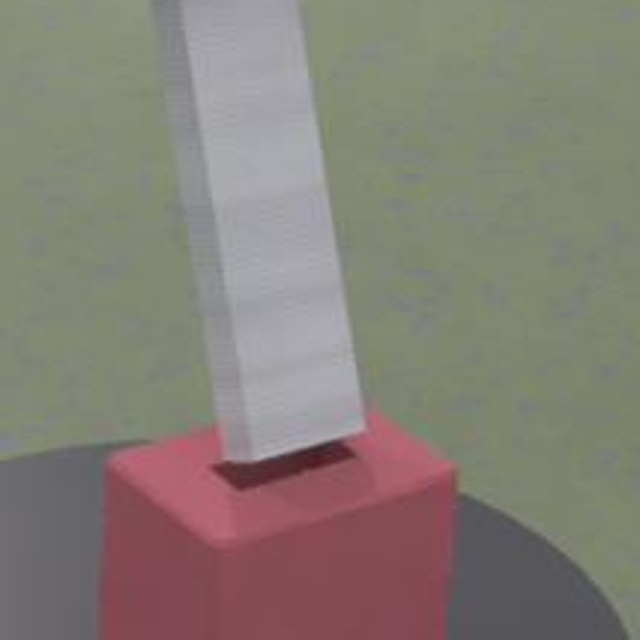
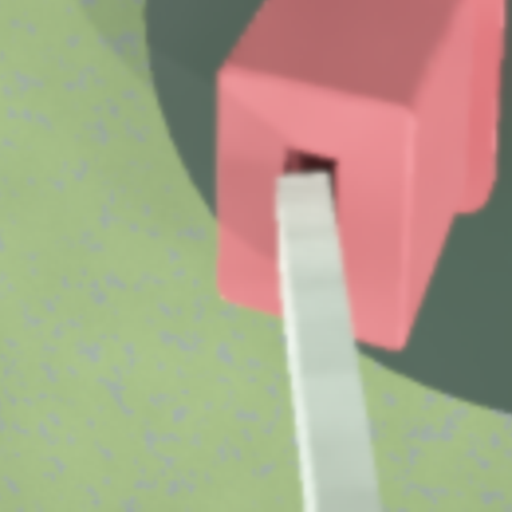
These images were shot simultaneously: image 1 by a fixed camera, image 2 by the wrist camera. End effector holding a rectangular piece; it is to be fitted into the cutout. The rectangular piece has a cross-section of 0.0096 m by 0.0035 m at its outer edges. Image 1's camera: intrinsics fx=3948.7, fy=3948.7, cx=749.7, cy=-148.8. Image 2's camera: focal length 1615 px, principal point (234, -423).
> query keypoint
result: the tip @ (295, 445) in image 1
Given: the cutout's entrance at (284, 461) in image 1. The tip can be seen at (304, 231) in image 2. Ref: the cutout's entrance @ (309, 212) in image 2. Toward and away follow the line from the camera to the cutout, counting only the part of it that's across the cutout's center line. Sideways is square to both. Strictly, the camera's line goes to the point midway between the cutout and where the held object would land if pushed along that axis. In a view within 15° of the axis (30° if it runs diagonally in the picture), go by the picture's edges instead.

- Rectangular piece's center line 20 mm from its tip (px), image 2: (336, 470)
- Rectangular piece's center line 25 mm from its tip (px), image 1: (237, 87)
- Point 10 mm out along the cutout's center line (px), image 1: (294, 331)
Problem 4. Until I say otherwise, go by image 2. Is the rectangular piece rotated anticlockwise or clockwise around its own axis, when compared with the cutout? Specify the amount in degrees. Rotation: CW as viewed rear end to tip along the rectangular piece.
Anticlockwise, 2°
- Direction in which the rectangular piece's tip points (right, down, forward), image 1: [0.16, 0.99, 0.01]
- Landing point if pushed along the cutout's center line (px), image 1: (294, 459)
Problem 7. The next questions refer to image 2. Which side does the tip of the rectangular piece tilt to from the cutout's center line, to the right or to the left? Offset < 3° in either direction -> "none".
Left
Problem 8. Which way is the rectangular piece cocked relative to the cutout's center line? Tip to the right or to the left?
Left
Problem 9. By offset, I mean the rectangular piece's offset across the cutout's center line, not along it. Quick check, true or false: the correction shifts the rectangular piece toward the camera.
True
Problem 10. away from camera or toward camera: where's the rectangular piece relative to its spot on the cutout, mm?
away from camera, 0.8 mm
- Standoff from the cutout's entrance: 1.0 mm
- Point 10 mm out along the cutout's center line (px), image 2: (260, 308)
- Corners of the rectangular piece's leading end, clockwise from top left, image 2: (276, 176), (327, 173), (330, 284), (281, 287)
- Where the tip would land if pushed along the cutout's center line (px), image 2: (308, 221)
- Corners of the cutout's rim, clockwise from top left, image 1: (207, 467), (326, 432), (359, 456), (239, 491)
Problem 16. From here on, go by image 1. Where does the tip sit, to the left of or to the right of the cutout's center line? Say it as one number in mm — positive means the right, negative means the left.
0.7
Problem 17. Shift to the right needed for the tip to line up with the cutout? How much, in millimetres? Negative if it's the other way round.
-0.7
